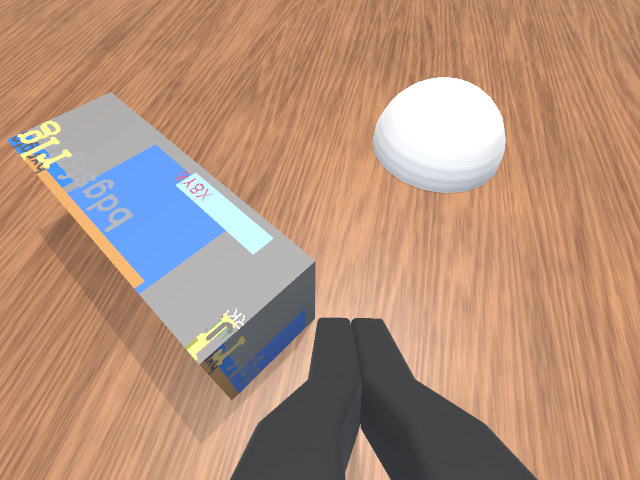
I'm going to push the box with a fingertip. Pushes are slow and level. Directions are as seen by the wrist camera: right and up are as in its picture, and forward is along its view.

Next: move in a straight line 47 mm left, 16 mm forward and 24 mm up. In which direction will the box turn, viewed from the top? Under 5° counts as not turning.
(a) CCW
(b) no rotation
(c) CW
b

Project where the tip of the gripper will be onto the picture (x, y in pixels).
[206, 254]
